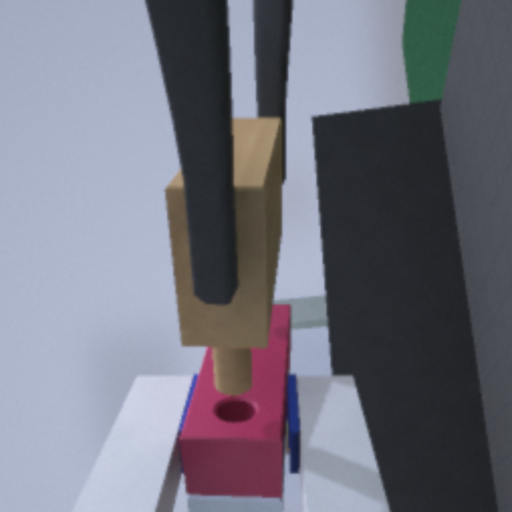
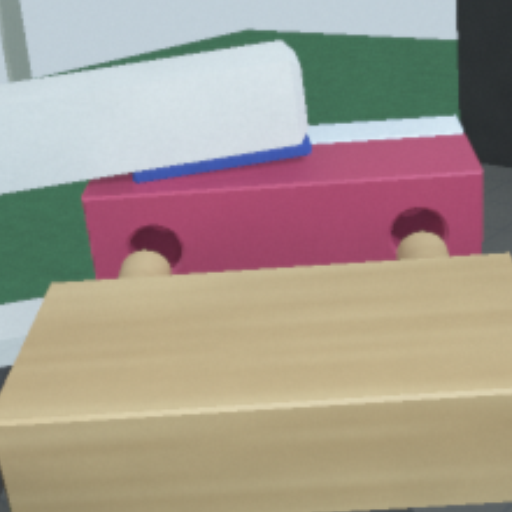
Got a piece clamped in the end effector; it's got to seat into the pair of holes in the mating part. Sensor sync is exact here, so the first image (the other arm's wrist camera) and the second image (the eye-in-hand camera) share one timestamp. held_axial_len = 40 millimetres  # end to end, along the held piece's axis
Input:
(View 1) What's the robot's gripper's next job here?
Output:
It's lined up and straight, so slide it straight in.
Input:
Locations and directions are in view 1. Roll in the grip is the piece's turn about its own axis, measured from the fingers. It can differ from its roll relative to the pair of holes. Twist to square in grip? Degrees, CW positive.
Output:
+4°
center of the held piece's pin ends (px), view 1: (243,338)
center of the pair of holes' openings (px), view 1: (245,358)
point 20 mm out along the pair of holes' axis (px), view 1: (241,276)
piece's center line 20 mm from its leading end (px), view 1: (240,251)
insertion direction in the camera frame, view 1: [0.01, 0.83, 0.56]
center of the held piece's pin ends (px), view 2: (283,261)
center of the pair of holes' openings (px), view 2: (286,243)
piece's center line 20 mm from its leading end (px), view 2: (283,344)
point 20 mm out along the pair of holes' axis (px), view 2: (286,319)
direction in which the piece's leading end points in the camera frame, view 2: [-0.01, -0.38, 0.93]
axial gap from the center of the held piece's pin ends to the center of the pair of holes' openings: 5 mm
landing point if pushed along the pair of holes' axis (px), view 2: (283,242)
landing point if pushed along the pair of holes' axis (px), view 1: (244,359)
